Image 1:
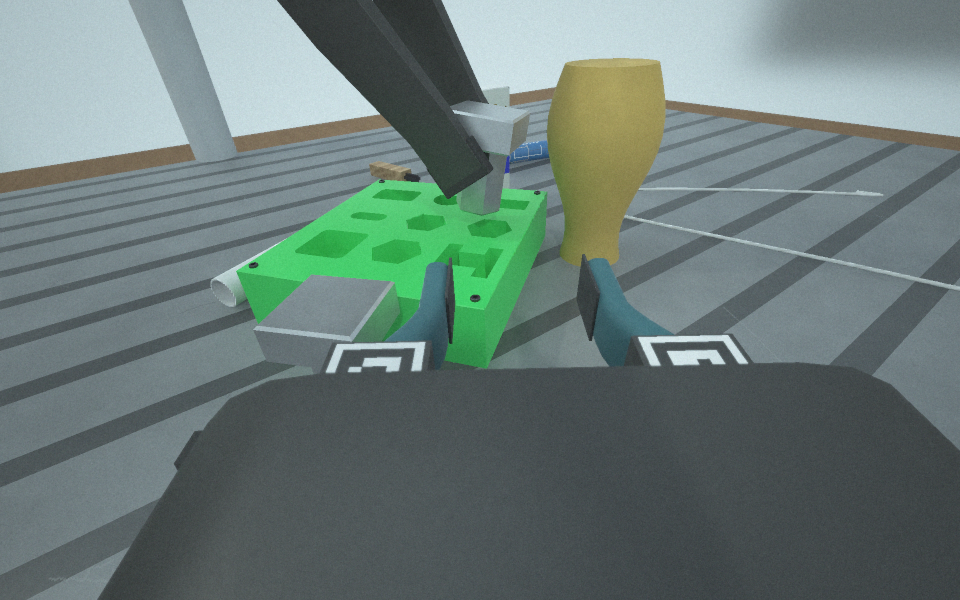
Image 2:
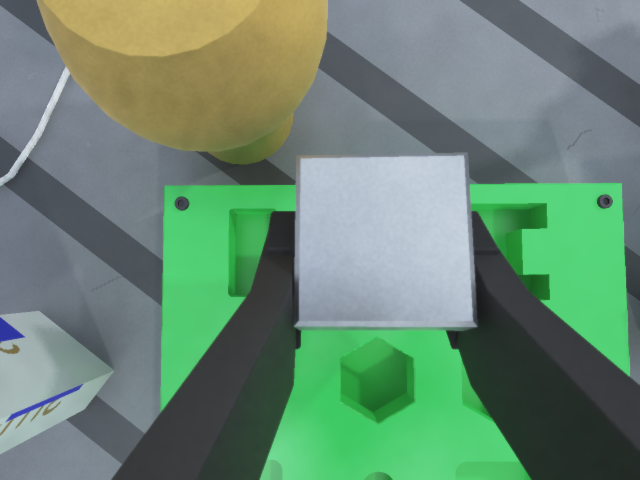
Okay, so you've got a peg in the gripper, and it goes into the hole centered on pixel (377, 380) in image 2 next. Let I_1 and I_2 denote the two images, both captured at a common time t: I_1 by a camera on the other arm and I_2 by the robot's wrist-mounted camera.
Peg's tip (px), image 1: (477, 207)
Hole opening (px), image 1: (426, 221)
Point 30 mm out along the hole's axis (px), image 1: (419, 167)
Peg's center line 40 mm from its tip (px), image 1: (486, 127)
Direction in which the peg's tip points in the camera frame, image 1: [-0.11, 0.83, 0.55]
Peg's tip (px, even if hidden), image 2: (373, 274)
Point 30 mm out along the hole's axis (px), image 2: (389, 402)
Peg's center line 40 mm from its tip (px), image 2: (381, 244)
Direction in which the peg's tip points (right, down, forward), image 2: [0.06, 0.21, 0.98]
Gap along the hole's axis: 10.3 mm
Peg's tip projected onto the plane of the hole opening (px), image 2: (370, 275)
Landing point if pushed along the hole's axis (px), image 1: (478, 225)
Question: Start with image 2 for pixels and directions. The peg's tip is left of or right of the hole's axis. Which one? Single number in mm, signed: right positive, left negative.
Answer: -1.8
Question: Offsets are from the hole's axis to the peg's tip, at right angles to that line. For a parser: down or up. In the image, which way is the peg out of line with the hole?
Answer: up
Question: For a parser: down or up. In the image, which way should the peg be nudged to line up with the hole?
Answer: down
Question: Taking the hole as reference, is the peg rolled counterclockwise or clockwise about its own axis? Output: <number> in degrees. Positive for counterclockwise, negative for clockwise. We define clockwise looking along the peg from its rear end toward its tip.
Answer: 0
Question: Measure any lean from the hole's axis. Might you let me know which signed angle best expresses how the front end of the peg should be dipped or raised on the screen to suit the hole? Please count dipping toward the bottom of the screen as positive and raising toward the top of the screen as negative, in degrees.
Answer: -8°
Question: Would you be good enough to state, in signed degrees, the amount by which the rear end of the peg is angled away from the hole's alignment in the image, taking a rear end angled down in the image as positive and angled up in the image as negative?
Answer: -8°
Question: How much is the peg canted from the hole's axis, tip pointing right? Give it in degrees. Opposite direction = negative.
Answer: 3
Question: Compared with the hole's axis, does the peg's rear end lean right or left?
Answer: Left
